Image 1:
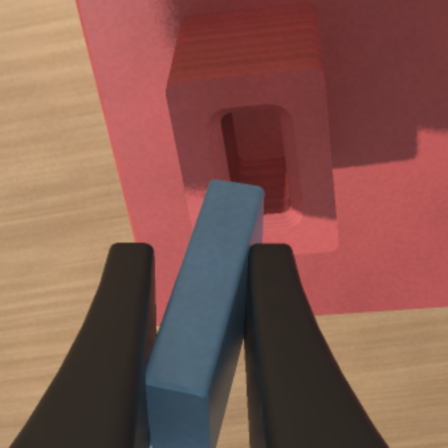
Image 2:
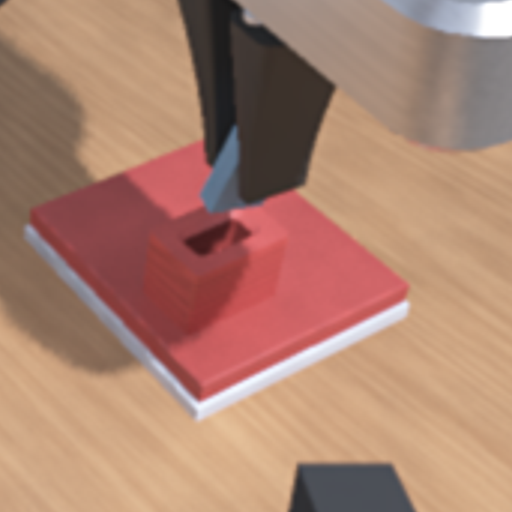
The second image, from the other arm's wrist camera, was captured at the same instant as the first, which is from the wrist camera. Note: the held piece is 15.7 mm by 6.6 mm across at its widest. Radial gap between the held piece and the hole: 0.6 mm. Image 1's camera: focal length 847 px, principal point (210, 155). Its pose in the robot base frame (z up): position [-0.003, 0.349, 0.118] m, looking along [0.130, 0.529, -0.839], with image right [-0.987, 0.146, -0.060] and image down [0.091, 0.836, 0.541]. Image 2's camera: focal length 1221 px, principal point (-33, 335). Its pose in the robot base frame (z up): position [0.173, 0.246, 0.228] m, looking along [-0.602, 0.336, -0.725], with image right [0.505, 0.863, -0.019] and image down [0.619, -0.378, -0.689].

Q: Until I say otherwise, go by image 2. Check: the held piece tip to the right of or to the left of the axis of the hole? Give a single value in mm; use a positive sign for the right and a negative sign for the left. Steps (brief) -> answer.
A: Tip at (230, 201), hole at (219, 232)
Gap along the axis ≈ 11.7 mm
Pushed straight in, it lands at (223, 237)
Its miss has a component of 5.6 px to the right
Scale that way ≈ 4.09 px/mm
Offset = 5.6 / 4.09 = 1.4 mm
=> +1.4

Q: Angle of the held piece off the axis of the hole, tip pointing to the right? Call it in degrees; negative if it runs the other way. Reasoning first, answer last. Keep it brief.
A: Tip at (230, 201)
10 mm back along its center line: (246, 172)
If it were straight, that would be at (236, 168)
The difference has a component of 11.0 px to the right
At about 4.34 px/mm, that's 11.0 / 4.34 = 2.5 mm
Its rear end leans asin(2.5 / 10) = 14° that way, so its tip points to the left
=> -14

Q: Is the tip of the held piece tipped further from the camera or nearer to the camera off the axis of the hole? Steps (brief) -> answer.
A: Tip at (230, 201)
10 mm back along its center line: (246, 172)
If it were straight, that would be at (236, 168)
The difference has a component of 0.9 px nearer to the camera
At about 2.65 px/mm, that's 0.9 / 2.65 = 0.3 mm
Its rear end leans asin(0.3 / 10) = 2° that way, so its tip points further from the camera
=> further

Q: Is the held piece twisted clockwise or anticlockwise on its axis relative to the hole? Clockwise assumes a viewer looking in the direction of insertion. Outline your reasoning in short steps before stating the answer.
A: Across its tip, its midline runs from (224, 192) to (235, 209)
Matched to the hole, that would run from (223, 192) to (237, 209)
So it's rolled about 9° clockwise
=> clockwise

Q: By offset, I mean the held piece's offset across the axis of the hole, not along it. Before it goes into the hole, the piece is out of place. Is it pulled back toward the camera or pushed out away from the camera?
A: Pulled back

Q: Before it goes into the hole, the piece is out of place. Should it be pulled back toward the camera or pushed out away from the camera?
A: Pushed out
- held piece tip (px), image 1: (237, 225)
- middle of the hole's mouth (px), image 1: (256, 172)
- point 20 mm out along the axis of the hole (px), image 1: (253, 269)
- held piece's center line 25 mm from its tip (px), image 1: (184, 404)
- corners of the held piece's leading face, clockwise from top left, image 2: (199, 196), (250, 189), (261, 206), (210, 213)
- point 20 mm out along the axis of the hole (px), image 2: (230, 168)
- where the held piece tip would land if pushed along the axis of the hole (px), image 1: (240, 172)

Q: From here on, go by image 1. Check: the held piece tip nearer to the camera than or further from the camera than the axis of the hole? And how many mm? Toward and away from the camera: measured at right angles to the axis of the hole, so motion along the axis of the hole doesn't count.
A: further, 0.1 mm

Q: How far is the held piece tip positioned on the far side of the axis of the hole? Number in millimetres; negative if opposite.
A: +0.1
